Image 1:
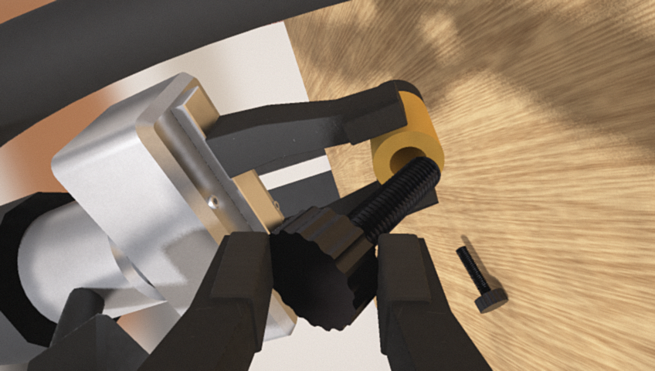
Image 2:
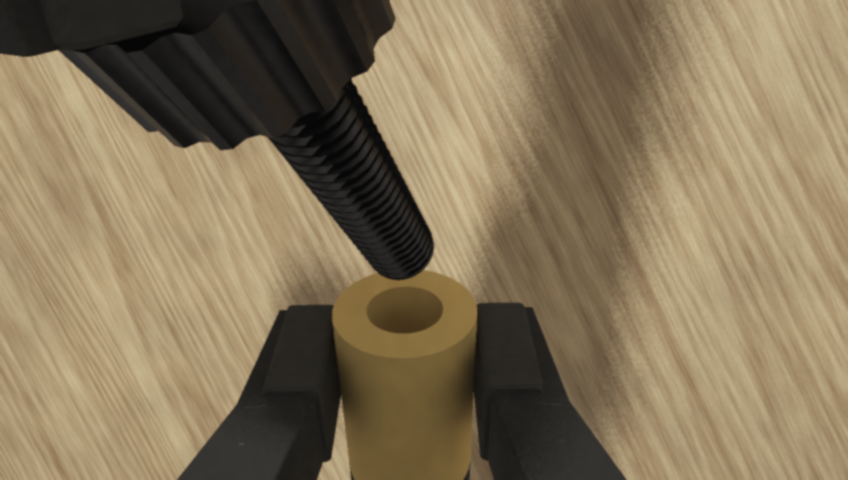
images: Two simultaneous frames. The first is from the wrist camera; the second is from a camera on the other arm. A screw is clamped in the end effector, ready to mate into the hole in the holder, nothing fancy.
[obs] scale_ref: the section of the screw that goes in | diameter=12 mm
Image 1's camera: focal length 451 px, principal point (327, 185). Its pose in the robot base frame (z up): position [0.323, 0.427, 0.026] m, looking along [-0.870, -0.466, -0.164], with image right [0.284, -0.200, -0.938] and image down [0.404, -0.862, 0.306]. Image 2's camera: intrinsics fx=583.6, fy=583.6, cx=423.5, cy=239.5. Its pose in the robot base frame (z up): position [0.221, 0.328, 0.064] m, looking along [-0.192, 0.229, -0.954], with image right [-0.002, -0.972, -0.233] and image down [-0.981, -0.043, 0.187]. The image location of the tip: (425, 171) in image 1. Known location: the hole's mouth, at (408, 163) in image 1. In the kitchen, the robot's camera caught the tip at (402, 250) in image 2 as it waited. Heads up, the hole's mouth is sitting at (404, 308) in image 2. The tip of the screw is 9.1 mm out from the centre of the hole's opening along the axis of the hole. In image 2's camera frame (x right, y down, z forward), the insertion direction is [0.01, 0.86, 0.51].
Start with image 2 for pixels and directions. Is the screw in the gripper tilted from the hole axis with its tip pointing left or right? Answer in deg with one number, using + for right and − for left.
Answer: 15
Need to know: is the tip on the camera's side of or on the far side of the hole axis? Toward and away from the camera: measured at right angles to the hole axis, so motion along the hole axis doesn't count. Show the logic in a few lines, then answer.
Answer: Image 2: tip at (402, 250), hole at (404, 308)
Image 1: tip at (425, 171), hole at (408, 163)
Let g be the gap along the axis, d the offset away from image 2's camera, and s the offset to the right in image 2
s ≈ -0.1 mm
In image 2 it looks 10.1 mm out along the axis: 0.79 g + 0.61 d = 10.1
In image 1 it looks 4.6 mm across the axis (right is positive): 0.98 d + 0.17 s = 4.6
Solving: g = 9.1 mm, d = 4.7 mm
=> far side
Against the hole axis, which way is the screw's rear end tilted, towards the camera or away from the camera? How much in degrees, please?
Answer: towards, 32°
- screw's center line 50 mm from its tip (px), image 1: (338, 252)
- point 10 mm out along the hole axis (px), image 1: (412, 178)
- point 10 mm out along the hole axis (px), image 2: (403, 260)
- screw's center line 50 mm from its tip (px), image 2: (264, 38)
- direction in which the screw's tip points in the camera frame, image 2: [0.24, 0.43, 0.87]
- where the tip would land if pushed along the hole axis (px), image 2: (403, 292)
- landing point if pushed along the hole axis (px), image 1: (421, 158)
